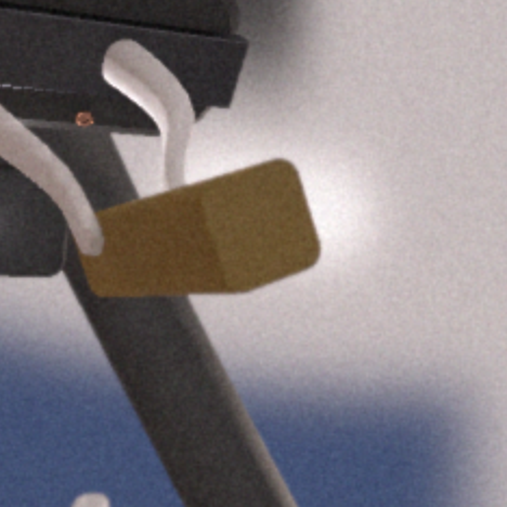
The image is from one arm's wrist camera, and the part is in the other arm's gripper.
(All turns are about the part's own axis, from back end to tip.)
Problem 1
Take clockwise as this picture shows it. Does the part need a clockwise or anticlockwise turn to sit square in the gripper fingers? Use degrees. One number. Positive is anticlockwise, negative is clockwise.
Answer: -19

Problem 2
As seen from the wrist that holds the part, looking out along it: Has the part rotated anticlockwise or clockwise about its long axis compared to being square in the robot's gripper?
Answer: clockwise

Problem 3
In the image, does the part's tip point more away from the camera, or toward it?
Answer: toward

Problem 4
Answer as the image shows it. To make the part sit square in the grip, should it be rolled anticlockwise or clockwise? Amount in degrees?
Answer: 19° clockwise
